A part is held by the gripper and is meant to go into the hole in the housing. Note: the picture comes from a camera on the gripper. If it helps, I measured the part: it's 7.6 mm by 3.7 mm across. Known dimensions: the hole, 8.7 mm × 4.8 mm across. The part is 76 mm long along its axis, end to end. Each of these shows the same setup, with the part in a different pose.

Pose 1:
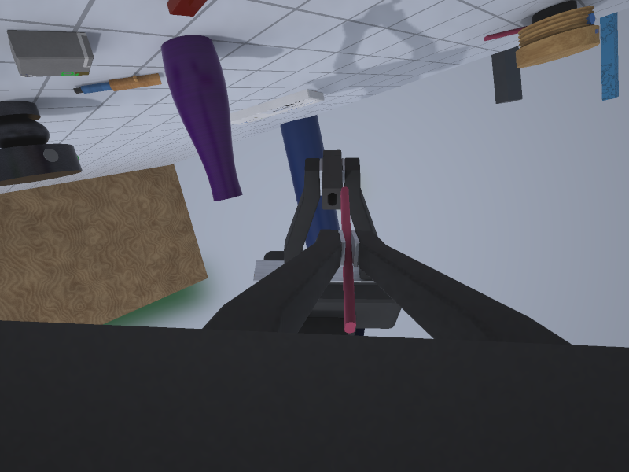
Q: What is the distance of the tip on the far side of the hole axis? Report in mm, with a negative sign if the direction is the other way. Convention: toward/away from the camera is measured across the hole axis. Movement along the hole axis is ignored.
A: -6.0
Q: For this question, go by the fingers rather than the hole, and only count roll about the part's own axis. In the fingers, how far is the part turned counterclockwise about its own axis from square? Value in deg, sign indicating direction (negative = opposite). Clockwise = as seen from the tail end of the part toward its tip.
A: 0
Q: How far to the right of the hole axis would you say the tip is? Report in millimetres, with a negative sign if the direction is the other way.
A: 6.3
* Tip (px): (344, 192)
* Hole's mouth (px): (332, 199)
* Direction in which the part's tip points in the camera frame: [0.04, -0.72, 0.69]
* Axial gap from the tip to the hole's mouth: 2.1 mm

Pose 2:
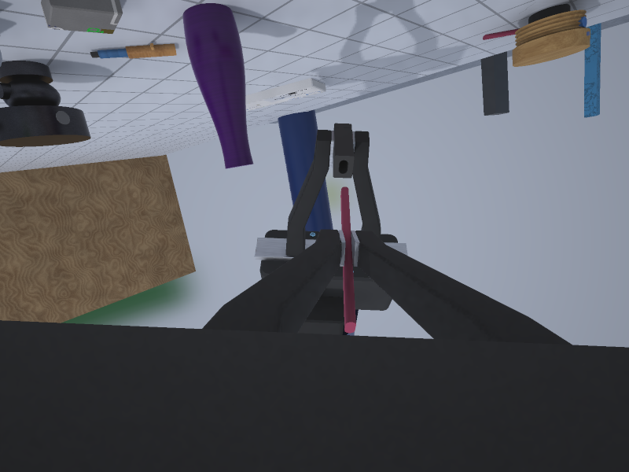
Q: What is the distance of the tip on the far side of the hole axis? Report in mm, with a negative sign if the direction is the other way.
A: 0.0
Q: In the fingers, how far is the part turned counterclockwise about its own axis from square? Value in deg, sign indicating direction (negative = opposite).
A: 0
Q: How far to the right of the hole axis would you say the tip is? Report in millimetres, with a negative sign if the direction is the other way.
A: 0.0
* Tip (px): (344, 192)
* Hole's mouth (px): (343, 167)
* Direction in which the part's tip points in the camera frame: [0.04, -0.72, 0.69]
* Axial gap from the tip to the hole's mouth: 22.4 mm
